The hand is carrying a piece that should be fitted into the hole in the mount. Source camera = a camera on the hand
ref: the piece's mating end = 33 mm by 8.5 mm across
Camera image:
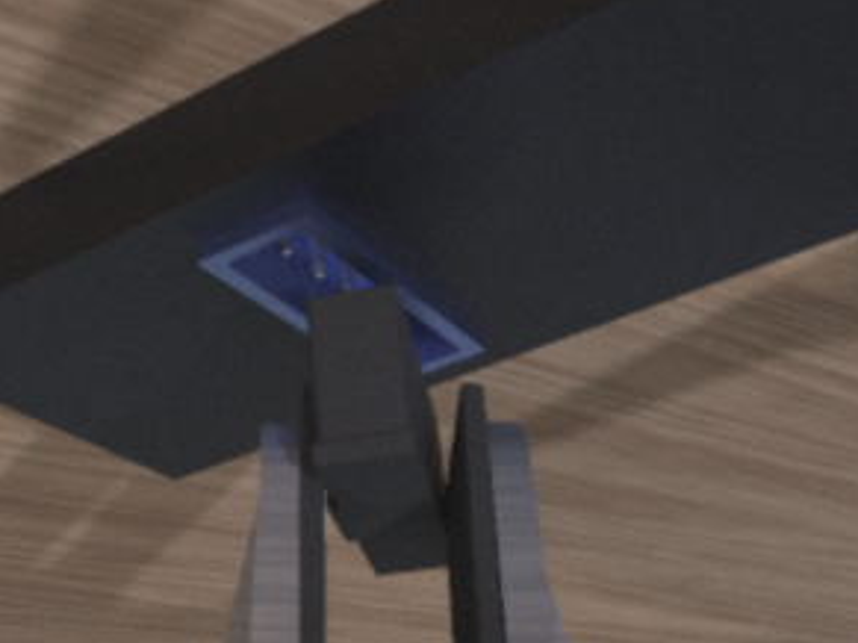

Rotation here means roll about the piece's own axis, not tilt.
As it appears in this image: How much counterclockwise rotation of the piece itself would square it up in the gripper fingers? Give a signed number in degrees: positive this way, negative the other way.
-12
